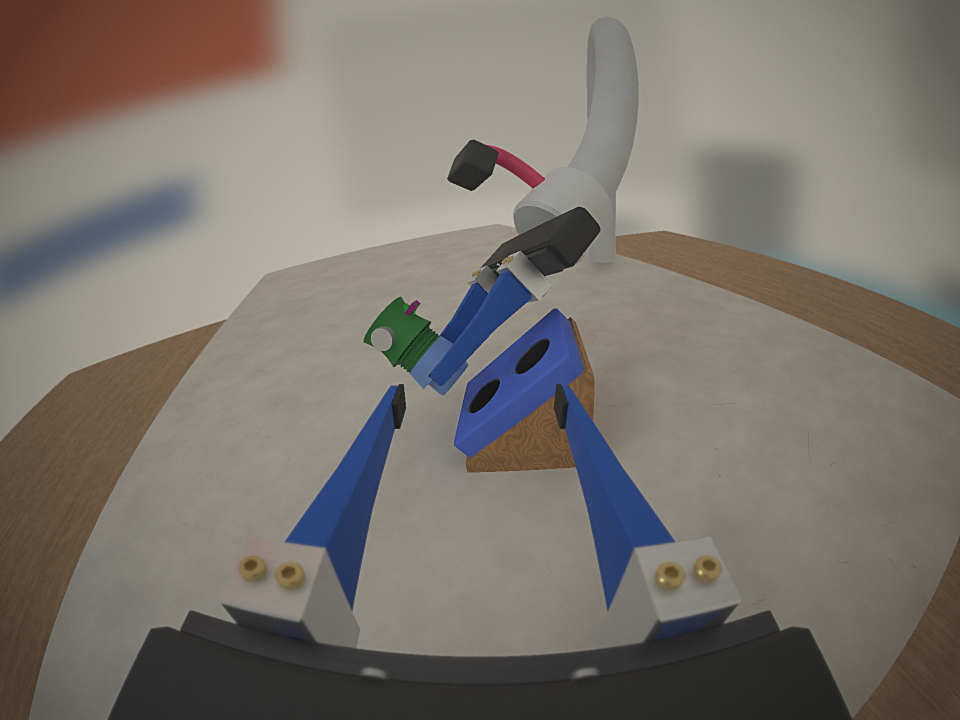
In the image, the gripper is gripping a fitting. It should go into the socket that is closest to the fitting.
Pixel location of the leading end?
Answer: (455, 380)

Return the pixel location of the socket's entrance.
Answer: (483, 395)

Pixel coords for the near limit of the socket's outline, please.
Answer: (489, 400)

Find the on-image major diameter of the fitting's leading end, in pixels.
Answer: 40

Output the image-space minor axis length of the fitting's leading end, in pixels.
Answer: 2

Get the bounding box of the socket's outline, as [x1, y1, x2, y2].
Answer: [469, 379, 499, 412]

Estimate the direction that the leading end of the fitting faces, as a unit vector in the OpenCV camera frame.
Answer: [0.77, 0.63, 0.06]

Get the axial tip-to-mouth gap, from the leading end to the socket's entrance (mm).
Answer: 24

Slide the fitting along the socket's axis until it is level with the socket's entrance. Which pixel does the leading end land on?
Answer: (479, 401)

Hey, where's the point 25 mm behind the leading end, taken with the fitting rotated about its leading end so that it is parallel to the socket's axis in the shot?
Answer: (429, 357)

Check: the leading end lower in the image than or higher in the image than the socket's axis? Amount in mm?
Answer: 5 mm lower

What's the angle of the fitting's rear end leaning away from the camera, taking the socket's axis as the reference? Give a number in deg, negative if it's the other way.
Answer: 12

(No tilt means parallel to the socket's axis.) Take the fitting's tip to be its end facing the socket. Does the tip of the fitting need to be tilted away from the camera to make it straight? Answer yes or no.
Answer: yes

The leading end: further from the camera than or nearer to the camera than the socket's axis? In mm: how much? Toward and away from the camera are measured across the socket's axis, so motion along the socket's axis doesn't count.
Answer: Can't tell exactly from this view: probably between 4 mm nearer and 6 mm further. A closer look or another angle would help.
